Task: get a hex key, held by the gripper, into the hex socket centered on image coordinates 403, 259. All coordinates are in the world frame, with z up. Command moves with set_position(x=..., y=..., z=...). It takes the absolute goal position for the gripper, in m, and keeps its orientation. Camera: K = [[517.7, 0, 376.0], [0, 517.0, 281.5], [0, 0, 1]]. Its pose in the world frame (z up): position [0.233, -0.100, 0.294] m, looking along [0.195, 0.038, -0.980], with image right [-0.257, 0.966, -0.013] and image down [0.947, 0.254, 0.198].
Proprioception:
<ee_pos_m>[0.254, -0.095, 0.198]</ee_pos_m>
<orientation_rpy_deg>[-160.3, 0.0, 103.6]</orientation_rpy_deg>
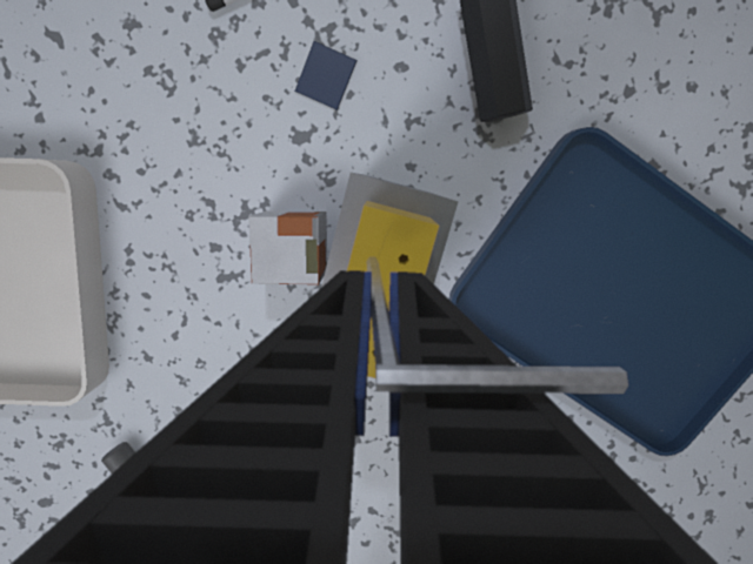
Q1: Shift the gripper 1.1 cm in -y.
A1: set_position(x=0.254, y=-0.106, z=0.198)
